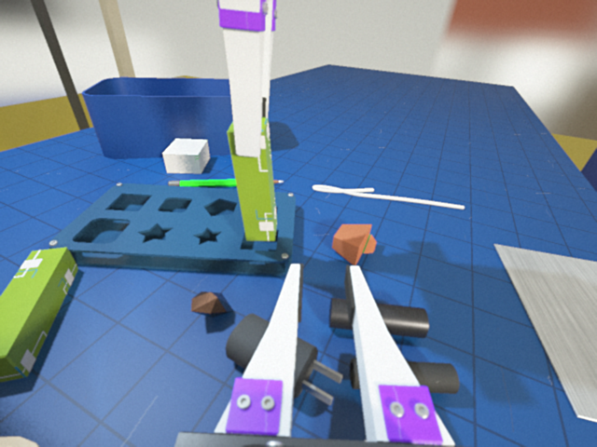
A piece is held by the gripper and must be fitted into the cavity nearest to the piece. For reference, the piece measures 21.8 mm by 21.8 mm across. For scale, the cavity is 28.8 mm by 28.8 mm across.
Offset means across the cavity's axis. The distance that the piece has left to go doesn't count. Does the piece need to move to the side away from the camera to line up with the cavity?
Yes

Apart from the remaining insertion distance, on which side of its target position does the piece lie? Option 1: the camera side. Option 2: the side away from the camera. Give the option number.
1

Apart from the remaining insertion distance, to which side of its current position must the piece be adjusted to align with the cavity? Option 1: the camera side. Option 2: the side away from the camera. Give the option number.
2

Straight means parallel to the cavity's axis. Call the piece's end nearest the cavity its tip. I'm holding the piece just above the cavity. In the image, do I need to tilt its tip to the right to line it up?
No

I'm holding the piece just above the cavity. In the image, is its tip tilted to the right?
Yes

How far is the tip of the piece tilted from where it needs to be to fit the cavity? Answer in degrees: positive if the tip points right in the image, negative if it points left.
+5°

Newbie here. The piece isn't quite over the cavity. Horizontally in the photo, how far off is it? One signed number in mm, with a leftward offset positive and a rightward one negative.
-2.0 mm

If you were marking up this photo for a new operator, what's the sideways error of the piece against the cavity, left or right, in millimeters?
Right, 2.0 mm

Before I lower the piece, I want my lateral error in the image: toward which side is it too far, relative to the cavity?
The right.

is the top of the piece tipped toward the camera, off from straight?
yes
